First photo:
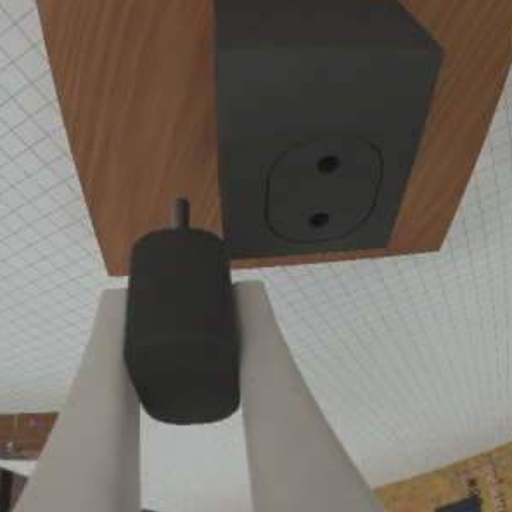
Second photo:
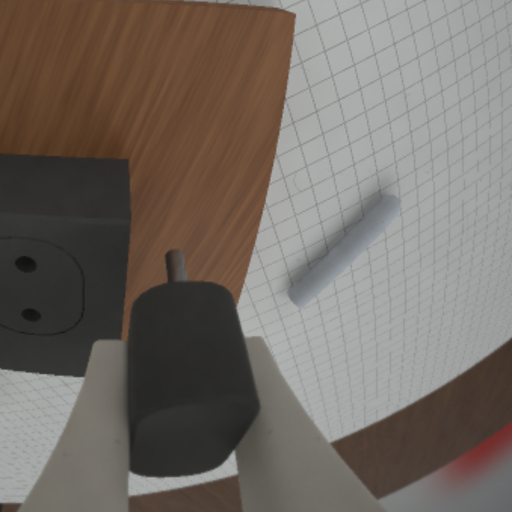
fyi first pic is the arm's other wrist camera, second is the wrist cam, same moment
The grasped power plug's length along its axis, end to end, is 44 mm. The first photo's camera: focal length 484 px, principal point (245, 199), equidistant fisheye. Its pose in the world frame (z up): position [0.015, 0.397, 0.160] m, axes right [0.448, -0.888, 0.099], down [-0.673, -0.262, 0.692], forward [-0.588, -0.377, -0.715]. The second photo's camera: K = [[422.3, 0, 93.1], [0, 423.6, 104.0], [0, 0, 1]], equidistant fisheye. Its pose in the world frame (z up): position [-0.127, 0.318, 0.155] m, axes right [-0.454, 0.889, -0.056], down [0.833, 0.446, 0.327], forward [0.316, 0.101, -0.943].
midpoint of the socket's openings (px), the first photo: (323, 194)
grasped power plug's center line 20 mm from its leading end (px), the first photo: (184, 294)
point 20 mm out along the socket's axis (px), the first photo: (342, 255)
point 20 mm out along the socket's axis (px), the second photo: (13, 349)

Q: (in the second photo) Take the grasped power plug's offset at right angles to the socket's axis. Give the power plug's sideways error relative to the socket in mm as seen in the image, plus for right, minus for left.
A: +35.2 mm
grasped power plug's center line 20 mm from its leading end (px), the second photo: (176, 348)

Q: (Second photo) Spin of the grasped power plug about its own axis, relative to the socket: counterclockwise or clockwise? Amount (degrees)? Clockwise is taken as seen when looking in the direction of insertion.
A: 0.3° counterclockwise
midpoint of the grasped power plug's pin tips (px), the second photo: (169, 282)
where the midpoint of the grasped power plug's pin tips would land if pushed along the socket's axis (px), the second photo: (168, 276)
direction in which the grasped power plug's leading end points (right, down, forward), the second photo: [0.06, -0.37, 0.93]
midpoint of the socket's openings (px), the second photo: (28, 291)
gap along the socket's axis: 2.3 mm
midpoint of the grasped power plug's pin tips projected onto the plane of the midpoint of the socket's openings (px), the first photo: (183, 224)

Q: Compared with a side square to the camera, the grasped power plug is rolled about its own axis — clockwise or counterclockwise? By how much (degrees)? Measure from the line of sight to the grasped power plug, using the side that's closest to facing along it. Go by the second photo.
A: 11.3° clockwise
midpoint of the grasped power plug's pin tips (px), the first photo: (183, 231)

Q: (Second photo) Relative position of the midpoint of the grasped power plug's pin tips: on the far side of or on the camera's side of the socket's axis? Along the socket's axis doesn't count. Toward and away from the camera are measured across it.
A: camera's side

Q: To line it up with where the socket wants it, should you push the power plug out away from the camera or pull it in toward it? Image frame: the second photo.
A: Push out

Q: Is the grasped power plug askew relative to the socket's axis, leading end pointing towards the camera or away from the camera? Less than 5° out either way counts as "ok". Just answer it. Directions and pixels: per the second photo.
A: ok

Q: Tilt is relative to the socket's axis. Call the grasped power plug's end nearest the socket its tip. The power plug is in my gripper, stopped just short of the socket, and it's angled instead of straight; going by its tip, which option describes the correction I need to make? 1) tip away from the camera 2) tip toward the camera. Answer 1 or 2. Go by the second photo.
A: 1

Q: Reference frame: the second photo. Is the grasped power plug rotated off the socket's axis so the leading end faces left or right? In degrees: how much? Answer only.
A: 0.2° left

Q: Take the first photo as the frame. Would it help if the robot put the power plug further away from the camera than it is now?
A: No
